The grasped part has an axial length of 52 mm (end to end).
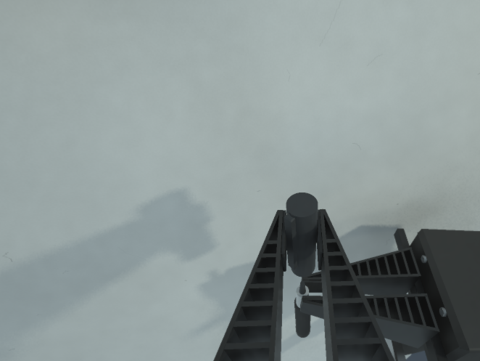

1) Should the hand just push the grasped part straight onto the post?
Yes. It's lined up and straight, so slide it straight on.

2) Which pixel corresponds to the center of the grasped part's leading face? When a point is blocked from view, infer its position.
(303, 265)

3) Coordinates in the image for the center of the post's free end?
(302, 283)

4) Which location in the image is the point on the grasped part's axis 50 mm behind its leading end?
(302, 207)

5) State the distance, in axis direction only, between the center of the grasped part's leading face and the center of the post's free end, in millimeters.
21.7 mm

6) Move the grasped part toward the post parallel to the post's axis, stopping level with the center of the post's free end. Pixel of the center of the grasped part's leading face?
(303, 283)

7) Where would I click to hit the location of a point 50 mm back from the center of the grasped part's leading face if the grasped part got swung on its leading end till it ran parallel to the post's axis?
(302, 207)

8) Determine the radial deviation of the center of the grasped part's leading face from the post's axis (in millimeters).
0.5 mm
